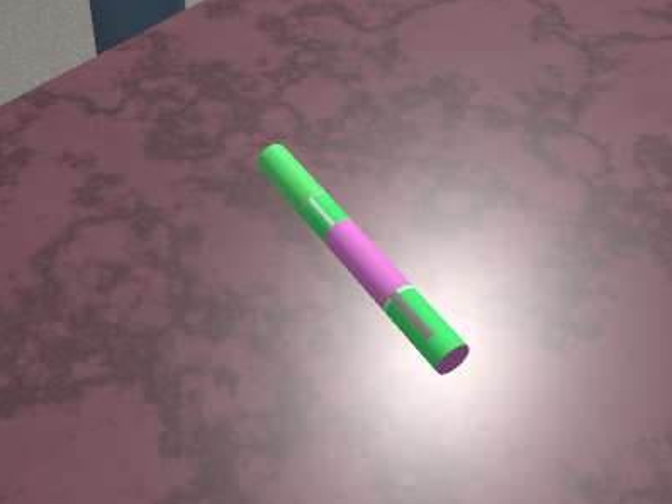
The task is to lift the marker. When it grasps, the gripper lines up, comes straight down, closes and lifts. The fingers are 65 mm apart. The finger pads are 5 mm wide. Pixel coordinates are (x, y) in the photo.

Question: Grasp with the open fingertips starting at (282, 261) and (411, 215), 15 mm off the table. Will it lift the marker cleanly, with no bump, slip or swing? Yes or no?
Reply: No
